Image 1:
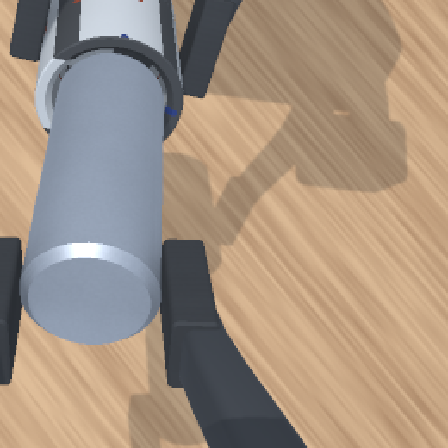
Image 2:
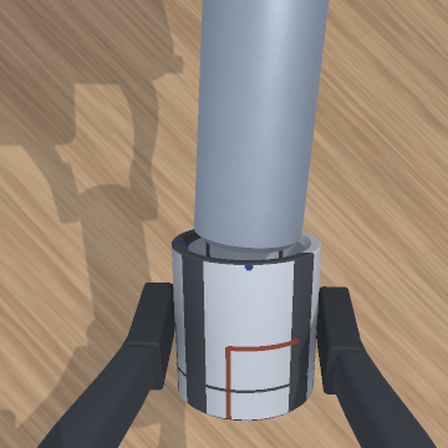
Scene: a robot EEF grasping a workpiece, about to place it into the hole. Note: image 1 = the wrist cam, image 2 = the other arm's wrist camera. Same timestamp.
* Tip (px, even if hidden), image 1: (110, 98)
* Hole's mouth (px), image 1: (109, 104)
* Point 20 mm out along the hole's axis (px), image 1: (109, 149)
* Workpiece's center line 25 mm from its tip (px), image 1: (104, 152)
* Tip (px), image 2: (247, 237)
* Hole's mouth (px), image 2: (246, 240)
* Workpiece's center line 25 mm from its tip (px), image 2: (254, 140)
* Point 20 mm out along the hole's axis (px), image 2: (246, 165)
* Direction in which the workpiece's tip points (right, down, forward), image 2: [-0.07, 0.91, 0.40]
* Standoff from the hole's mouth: 1.6 mm
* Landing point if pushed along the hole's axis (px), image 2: (247, 243)
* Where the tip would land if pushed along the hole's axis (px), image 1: (110, 94)

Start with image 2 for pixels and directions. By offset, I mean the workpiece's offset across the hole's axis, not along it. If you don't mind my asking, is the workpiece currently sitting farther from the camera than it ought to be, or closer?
closer

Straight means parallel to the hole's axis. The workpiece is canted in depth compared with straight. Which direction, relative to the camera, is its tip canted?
Away from the camera

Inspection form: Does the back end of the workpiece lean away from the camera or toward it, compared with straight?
The back end leans 2° toward the camera.

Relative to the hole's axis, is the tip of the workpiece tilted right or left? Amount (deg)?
4 degrees left

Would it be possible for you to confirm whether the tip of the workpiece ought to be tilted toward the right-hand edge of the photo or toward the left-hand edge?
It ought to be tilted toward the right-hand edge.

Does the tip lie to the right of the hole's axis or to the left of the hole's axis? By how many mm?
0.3 mm right

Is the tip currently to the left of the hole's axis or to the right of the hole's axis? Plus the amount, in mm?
0.3 mm right
